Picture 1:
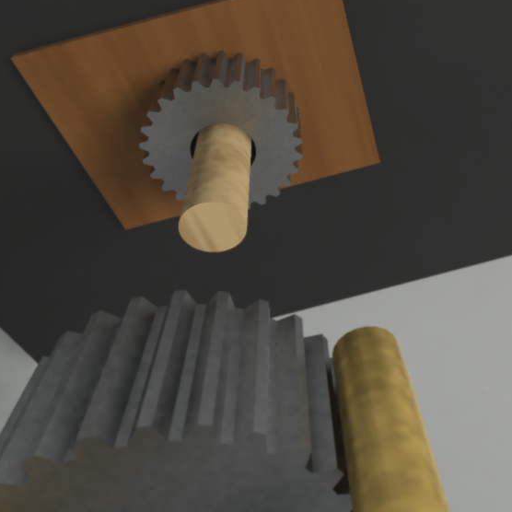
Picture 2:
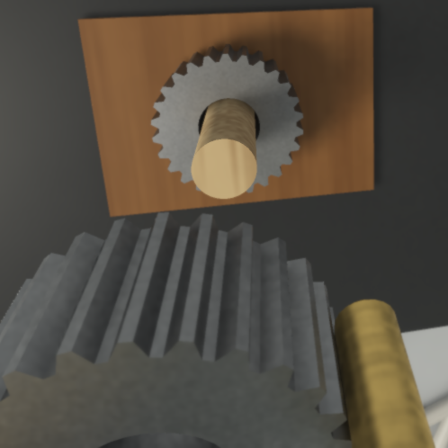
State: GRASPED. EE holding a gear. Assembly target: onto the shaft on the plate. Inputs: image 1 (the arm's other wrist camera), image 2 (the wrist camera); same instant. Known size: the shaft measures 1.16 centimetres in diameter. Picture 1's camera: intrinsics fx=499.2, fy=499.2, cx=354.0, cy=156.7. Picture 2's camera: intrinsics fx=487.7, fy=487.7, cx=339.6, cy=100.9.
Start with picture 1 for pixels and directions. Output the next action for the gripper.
Swing the gear's tail end 2° right and 9° away from the camera, pivoting on its leading end. Shift the gear 1.1 mm left and 5.5 mm away from the camera. Then slide it straight on.
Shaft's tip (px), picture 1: [213, 227]
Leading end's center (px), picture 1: [197, 413]
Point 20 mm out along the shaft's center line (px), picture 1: [200, 322]
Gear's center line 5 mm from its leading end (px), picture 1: [190, 457]
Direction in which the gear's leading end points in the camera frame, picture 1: [-0.14, -0.41, 0.90]
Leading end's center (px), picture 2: [181, 338]
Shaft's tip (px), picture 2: [224, 169]
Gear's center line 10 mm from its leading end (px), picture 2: [165, 430]
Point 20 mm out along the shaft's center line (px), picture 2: [218, 224]
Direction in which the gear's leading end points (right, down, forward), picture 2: [-0.14, -0.41, 0.90]
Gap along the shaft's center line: 36.4 mm
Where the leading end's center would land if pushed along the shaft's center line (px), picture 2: [207, 193]
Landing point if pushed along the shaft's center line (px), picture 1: [222, 204]
